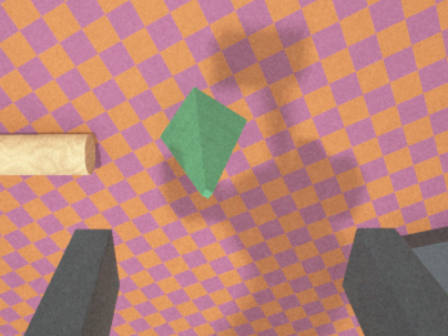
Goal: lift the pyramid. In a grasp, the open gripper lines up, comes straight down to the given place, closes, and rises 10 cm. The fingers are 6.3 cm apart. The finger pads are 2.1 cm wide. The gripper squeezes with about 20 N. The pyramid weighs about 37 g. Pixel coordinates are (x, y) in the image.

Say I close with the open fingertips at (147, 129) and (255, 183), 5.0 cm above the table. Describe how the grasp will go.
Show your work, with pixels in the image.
Way in: clear.
The fingers overlap it by 2.3 cm from their tips.
Width at the pads: 1.5 cm
Once gripped, the pads press on it about 15° from head-on.
Weight: about 37 g
Center of mass: (203, 142), 0.1 cm horizontally from the middle of where it's gripped
The pads can hold that.
Answer: It's held firmly, and lifts cleanly.
